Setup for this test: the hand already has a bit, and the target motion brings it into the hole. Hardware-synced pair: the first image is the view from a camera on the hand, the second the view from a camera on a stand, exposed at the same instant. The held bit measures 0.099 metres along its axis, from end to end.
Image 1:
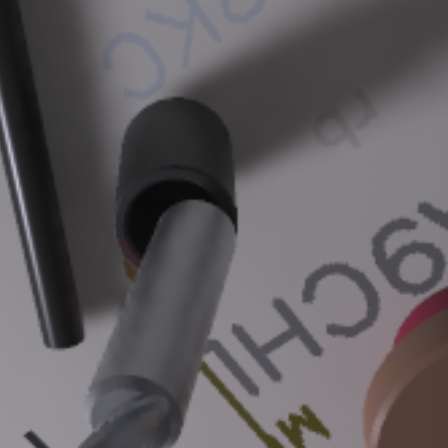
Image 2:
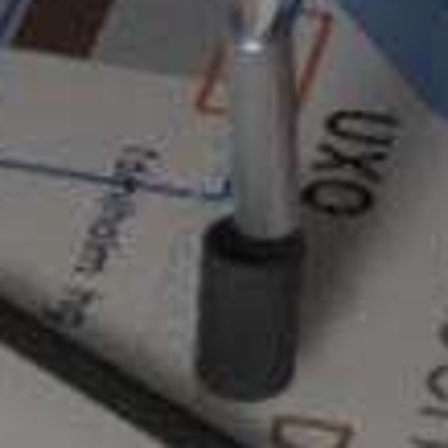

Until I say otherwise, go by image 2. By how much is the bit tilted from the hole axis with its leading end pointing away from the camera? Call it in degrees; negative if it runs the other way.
8.8
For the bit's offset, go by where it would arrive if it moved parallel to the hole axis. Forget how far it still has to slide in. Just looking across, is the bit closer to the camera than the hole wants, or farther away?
farther away
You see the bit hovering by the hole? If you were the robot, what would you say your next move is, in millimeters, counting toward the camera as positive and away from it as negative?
+2.3 mm
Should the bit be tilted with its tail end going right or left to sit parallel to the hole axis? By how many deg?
Right, 5.3°
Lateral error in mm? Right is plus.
2.1 mm
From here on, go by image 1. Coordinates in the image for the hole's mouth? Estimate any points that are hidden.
[175, 226]
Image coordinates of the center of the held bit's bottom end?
[197, 234]
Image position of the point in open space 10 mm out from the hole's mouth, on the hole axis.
[174, 258]
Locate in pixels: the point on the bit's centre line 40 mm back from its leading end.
[138, 399]
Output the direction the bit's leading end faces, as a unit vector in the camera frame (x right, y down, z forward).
[0.19, -0.62, 0.76]
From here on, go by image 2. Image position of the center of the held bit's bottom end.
[268, 219]
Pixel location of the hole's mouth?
[253, 240]
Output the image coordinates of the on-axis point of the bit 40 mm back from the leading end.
[258, 41]
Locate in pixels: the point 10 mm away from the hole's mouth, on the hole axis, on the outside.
[257, 191]
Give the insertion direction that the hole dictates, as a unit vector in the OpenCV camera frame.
[-0.01, 0.76, 0.65]
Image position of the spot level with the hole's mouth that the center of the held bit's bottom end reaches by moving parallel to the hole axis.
[267, 233]
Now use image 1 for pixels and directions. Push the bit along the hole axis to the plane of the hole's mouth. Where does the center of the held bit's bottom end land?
[197, 225]
